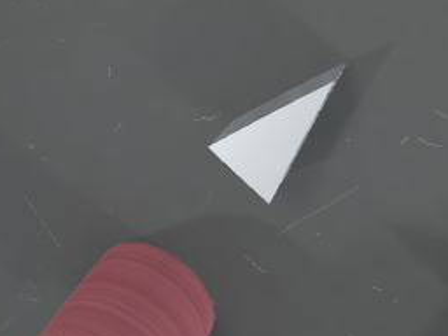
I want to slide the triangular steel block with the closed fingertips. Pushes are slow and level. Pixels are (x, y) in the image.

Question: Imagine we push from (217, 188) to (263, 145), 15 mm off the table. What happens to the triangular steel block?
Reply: It slides along with almost no turn.
